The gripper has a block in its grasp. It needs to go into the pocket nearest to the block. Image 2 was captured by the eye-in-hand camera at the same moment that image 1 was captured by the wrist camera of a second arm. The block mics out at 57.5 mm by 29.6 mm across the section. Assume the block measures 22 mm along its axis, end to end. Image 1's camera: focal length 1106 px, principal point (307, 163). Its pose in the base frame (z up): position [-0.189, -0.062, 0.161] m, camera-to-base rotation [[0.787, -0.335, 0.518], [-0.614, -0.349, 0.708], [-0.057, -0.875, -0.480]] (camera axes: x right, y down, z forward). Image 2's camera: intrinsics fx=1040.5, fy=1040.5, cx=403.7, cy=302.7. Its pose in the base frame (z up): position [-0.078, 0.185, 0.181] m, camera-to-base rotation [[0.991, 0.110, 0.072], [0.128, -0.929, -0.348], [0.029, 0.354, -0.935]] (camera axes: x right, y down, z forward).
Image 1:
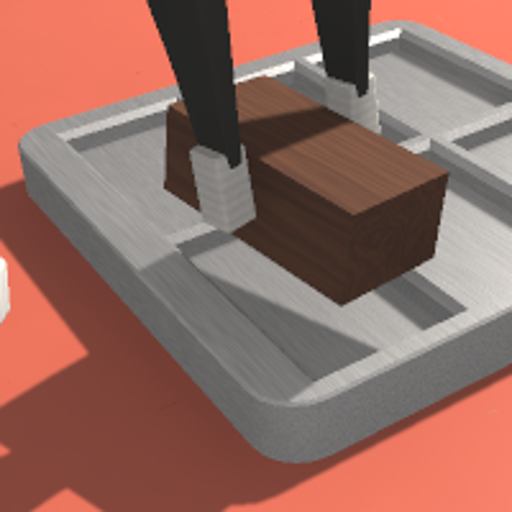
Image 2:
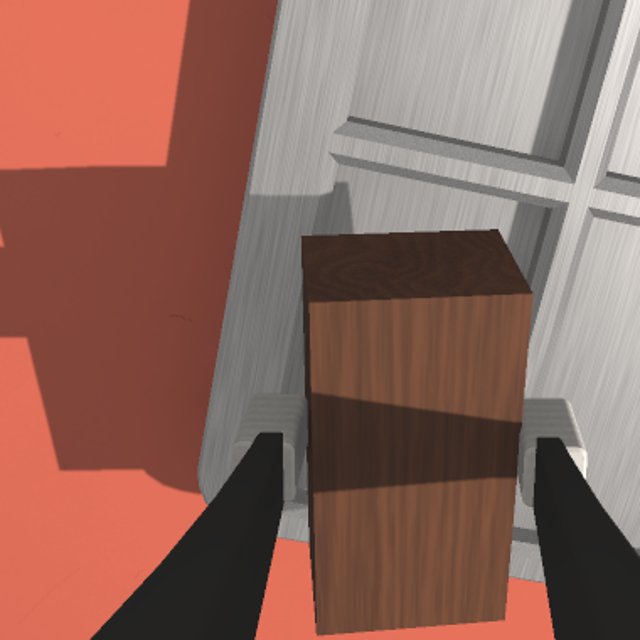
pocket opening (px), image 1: (305, 271)
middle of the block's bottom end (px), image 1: (295, 222)
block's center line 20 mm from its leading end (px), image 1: (303, 145)
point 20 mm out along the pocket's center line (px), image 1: (300, 197)
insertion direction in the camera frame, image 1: [0.06, 0.88, 0.48]
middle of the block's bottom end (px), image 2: (397, 396)
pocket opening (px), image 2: (404, 365)
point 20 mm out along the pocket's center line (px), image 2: (408, 417)
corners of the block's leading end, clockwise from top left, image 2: (301, 235), (498, 229), (477, 530), (309, 542)
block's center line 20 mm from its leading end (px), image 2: (414, 469)
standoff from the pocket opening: 13.8 mm
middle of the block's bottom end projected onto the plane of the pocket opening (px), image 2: (395, 361)
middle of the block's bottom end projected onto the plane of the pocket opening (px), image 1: (298, 273)

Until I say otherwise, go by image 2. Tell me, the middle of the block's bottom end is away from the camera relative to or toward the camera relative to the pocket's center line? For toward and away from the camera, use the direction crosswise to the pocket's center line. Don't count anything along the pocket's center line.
toward

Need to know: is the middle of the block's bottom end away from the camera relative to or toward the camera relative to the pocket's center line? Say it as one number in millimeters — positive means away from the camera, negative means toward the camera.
-0.8

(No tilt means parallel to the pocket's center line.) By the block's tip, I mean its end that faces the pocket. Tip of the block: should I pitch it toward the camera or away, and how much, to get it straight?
Away, 7°

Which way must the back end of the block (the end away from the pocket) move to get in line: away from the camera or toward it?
Toward it

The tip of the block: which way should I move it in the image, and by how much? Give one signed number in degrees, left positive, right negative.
-6°

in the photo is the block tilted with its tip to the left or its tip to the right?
left

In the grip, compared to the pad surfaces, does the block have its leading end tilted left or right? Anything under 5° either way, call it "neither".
left

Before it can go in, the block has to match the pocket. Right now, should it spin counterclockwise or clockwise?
clockwise

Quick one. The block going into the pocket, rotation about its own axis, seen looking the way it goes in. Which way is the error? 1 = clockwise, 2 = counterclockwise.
2

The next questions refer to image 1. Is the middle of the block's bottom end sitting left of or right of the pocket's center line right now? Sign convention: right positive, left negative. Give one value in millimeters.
-1.7

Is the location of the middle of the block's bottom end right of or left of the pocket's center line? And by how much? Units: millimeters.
left, 1.7 mm

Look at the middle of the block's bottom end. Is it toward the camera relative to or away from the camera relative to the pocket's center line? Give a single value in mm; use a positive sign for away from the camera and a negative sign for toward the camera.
-0.6

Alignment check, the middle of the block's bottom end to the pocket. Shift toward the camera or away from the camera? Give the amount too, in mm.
away, 0.6 mm
